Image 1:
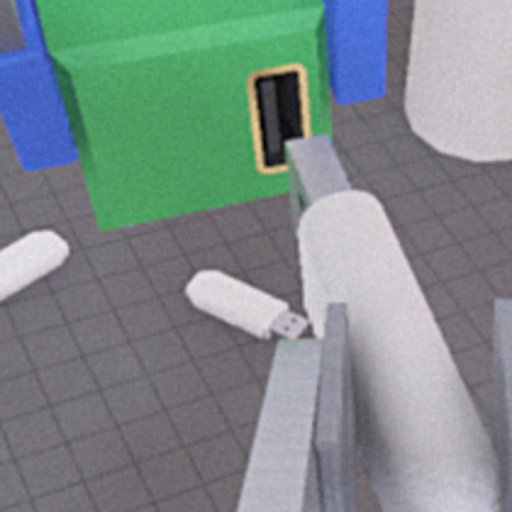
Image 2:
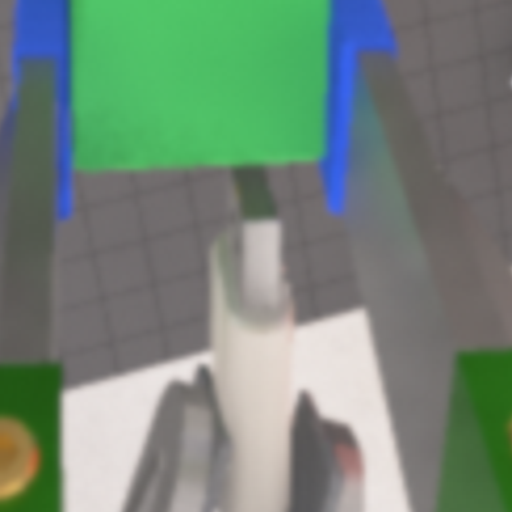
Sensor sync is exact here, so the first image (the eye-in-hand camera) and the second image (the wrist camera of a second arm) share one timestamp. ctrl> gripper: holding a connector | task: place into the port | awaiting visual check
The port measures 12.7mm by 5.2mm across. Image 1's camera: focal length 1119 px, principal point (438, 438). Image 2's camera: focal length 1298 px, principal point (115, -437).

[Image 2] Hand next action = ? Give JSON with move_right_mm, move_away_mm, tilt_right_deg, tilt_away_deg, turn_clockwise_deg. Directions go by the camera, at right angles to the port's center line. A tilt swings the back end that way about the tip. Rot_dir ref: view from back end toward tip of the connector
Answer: {"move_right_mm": -0.3, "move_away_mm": 0.1, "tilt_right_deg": 0, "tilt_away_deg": 0, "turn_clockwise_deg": 0}
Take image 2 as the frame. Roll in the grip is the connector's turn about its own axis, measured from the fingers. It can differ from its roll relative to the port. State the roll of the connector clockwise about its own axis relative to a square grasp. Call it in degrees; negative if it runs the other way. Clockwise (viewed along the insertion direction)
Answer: +2
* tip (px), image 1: (309, 181)
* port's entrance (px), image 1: (280, 120)
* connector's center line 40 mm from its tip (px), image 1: (432, 474)
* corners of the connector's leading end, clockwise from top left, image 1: (284, 140), (326, 132), (331, 219), (292, 227)
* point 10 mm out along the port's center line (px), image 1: (304, 177)
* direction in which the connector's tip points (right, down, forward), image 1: [-0.33, -0.77, 0.55]
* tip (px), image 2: (253, 188)
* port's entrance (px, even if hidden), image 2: (252, 106)
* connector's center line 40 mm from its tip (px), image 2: (248, 465)
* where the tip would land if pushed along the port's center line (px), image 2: (254, 107)
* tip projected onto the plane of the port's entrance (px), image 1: (282, 118)
